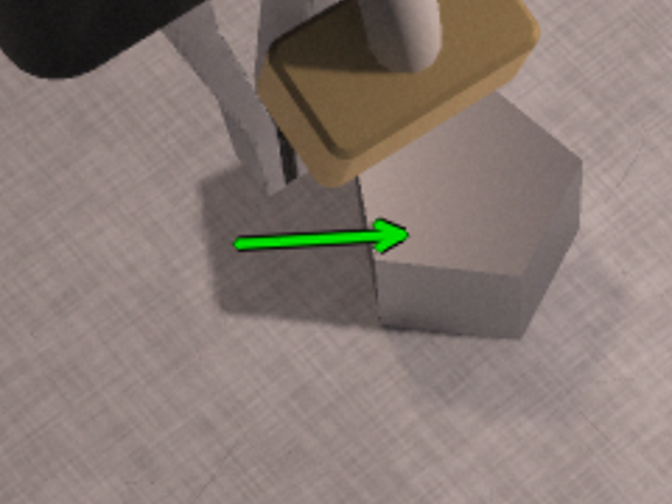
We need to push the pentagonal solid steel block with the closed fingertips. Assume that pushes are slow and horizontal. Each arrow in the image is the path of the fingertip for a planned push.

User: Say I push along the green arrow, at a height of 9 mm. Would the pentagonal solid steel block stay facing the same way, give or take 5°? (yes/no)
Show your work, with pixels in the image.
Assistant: The push goes from (238, 243) to (401, 234).
In the image, it goes mostly right.
The center of mass is at (462, 215). Projected to the push's height, it's at (463, 234).
The push's line passes through the center of mass.
Pushing right, through the center of mass, slides it with almost no turn.
Answer: yes
